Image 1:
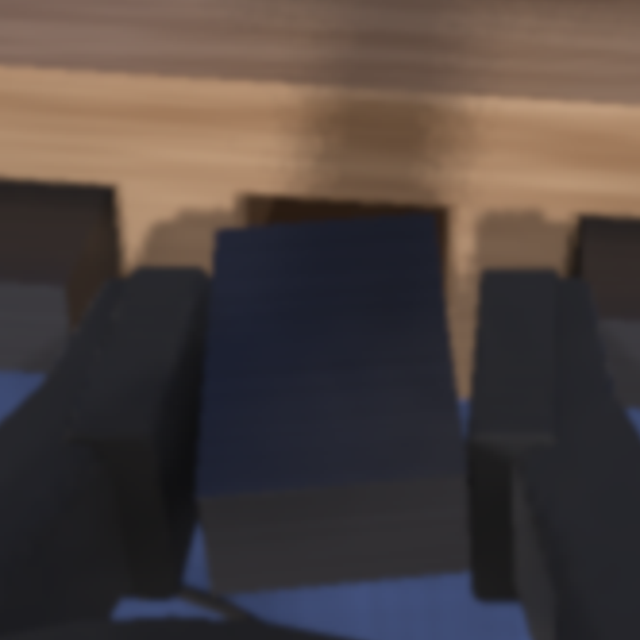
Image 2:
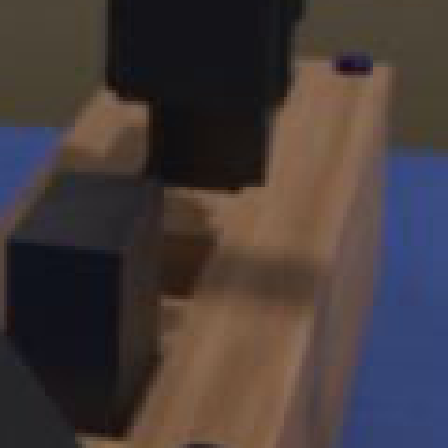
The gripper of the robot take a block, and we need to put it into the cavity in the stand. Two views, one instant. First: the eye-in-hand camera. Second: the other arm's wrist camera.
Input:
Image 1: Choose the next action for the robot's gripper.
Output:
Swing the block's back end 8° left, pivoting on its tip. Twist it 4° clockwise, as seen from its back end. Move the block 1 mm right and 8 mm away from the camera. Then guide it straight in.
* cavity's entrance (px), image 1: (345, 251)
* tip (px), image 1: (329, 265)
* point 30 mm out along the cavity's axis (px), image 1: (311, 410)
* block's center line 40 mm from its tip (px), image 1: (338, 529)
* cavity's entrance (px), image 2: (151, 255)
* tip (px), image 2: (221, 143)
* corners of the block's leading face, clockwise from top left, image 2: (181, 102), (277, 104), (265, 188), (161, 184)
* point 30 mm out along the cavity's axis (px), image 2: (159, 17)
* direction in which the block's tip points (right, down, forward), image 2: [0.09, 0.91, 0.41]
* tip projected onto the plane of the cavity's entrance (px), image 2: (216, 262)
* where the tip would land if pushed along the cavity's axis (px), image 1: (345, 193)
